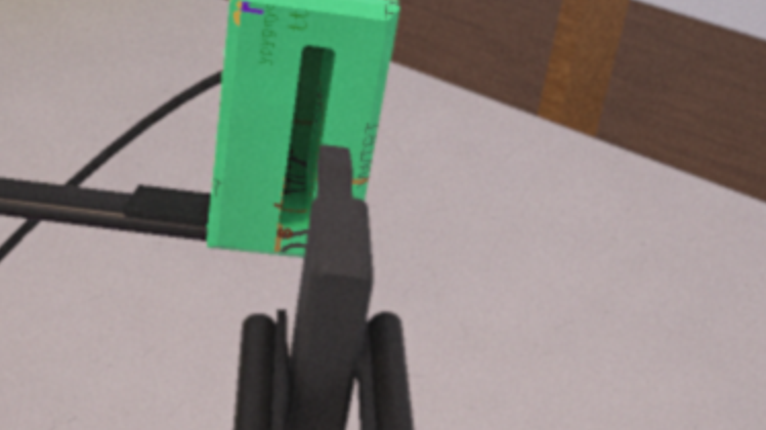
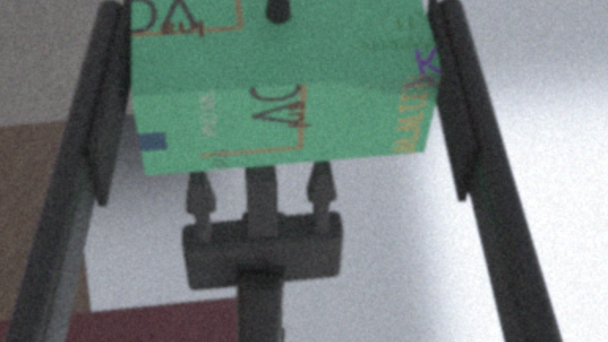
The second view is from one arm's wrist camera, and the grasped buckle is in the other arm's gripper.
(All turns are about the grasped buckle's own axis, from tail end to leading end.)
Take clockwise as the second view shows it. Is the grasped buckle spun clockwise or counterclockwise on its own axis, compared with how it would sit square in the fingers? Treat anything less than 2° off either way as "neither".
Counterclockwise

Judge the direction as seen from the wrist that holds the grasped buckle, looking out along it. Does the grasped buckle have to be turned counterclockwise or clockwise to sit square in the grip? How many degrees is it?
Counterclockwise, 8.5°
